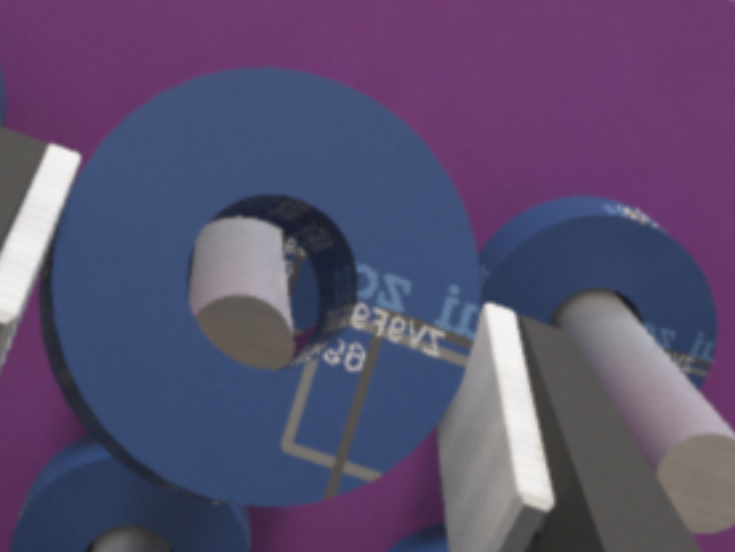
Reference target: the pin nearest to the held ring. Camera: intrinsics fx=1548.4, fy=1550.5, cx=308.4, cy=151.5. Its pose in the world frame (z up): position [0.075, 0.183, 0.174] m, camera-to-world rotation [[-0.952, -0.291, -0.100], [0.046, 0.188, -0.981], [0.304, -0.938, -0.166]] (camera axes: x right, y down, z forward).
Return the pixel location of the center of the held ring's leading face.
[241, 297]
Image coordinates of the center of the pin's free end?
[238, 347]
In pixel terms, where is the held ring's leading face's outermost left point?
[38, 295]
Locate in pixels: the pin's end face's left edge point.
[183, 348]
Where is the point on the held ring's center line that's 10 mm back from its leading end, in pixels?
[269, 283]
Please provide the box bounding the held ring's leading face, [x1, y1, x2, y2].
[38, 101, 430, 502]
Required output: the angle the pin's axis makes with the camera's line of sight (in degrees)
18.0
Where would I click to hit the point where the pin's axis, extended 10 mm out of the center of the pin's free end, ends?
[239, 382]
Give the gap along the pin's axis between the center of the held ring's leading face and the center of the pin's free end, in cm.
2.32
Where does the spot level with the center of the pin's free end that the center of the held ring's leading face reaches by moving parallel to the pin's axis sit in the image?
[240, 228]
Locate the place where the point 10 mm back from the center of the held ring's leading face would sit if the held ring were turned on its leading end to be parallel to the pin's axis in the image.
[241, 335]
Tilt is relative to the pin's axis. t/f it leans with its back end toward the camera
true
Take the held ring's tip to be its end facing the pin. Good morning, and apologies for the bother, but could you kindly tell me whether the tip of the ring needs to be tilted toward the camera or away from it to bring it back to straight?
Toward
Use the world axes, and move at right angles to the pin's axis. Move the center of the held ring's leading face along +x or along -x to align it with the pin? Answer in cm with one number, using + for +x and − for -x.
-0.33
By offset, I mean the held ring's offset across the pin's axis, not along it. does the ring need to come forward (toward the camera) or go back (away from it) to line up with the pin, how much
back, 11.7 mm
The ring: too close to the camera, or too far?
Too close
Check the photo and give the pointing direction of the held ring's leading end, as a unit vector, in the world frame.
[0.09, -0.91, -0.41]
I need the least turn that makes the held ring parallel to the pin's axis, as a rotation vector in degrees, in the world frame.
[-24, 0, -5]
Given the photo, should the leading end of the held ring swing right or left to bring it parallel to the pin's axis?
Right
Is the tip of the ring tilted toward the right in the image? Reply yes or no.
no
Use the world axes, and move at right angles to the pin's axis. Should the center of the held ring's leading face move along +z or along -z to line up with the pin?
-z
